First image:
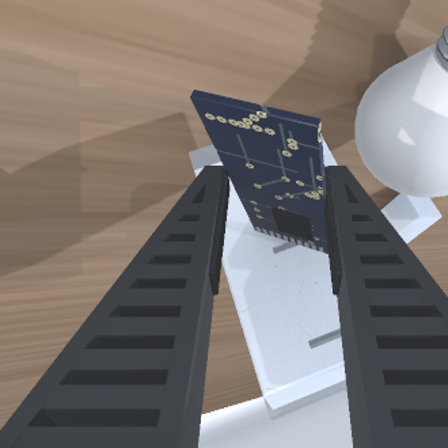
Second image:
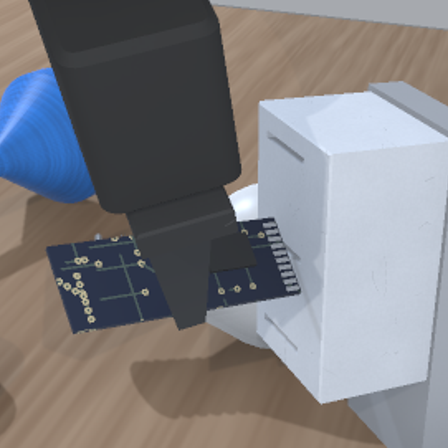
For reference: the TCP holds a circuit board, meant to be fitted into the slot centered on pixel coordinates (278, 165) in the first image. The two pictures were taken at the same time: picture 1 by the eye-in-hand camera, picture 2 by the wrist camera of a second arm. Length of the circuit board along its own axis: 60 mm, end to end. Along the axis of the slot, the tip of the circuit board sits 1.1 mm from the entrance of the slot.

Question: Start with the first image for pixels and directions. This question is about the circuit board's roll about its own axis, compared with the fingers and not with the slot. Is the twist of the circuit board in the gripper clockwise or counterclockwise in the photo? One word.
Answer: clockwise

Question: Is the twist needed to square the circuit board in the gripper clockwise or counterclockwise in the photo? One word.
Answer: counterclockwise

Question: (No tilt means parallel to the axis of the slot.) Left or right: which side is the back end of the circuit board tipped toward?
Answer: Left

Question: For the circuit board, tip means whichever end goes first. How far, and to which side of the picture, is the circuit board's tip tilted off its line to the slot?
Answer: 4.5° to the right

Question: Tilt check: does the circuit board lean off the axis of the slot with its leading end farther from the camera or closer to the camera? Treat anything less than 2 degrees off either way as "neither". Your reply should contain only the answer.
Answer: Farther

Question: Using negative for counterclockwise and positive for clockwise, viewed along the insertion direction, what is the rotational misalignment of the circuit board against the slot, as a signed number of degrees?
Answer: +41.4°

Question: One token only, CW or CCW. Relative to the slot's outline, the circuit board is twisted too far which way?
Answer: CW

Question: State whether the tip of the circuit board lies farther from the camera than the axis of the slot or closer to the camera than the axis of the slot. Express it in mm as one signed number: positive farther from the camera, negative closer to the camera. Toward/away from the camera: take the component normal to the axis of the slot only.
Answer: -25.8

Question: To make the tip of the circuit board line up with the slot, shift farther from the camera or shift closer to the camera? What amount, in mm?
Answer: Farther, 25.8 mm
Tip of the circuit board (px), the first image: [292, 239]
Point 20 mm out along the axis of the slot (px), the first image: [274, 123]
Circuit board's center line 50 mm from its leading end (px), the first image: [262, 140]
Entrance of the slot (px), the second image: [280, 332]
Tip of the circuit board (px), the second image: [286, 255]
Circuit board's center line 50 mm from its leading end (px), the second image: [100, 284]
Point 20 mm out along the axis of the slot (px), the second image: [211, 345]
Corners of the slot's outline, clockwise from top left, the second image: [264, 312], [297, 347], [297, 354], [264, 318]
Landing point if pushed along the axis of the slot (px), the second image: [290, 255]
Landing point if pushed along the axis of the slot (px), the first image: [292, 241]
